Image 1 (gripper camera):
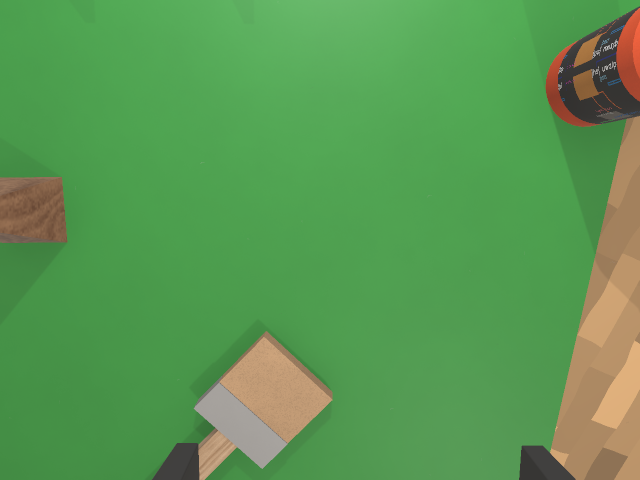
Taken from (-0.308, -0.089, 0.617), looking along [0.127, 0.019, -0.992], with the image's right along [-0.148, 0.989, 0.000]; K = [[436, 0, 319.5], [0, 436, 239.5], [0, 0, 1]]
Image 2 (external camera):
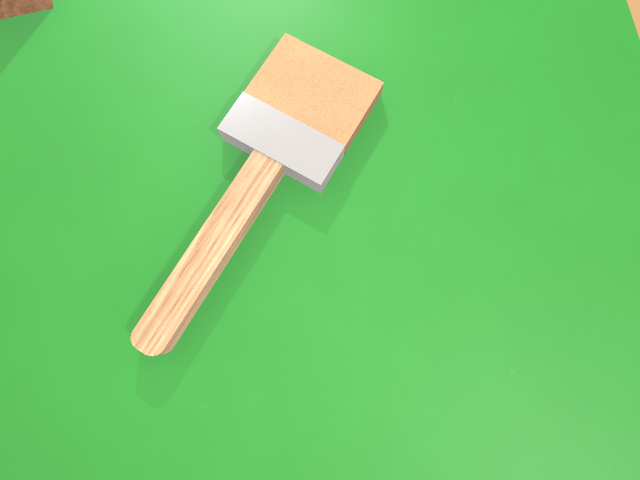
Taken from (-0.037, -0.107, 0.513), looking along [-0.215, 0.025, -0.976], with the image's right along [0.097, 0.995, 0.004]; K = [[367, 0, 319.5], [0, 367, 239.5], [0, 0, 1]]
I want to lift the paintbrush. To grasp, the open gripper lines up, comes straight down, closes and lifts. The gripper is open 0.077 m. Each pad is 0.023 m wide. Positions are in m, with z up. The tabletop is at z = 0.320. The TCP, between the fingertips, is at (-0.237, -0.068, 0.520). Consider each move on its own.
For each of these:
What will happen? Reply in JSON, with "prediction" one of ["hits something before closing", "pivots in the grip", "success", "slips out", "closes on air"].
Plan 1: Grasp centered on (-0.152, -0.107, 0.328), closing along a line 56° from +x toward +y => {"prediction": "success"}
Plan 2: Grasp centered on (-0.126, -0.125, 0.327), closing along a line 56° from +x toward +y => {"prediction": "success"}
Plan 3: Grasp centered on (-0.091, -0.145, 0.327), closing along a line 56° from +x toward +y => {"prediction": "success"}
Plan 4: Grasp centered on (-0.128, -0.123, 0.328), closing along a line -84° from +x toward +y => {"prediction": "hits something before closing"}
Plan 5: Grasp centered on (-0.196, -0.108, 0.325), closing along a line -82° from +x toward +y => {"prediction": "slips out"}
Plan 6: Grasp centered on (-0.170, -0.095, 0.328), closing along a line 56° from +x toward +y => {"prediction": "success"}
